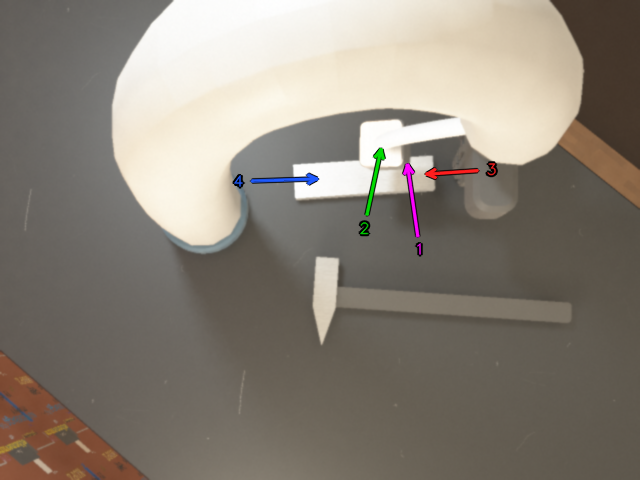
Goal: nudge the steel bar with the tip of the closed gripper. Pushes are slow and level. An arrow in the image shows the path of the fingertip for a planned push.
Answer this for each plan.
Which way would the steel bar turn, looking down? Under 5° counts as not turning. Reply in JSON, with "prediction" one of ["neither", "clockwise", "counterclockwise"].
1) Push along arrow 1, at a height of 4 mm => {"prediction": "counterclockwise"}
